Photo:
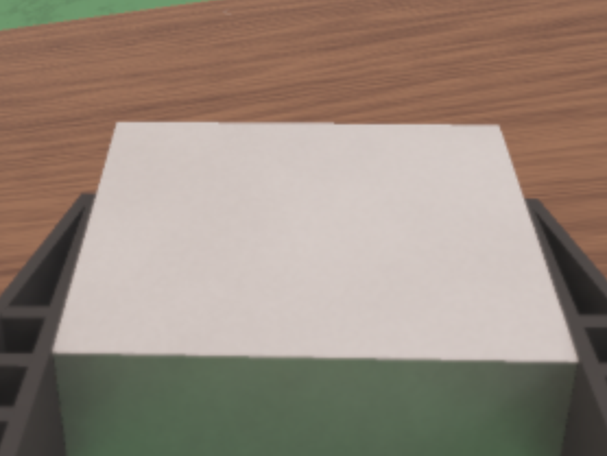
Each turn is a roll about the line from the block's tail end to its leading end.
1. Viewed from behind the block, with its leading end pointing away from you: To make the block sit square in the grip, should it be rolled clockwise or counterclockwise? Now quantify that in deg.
0°
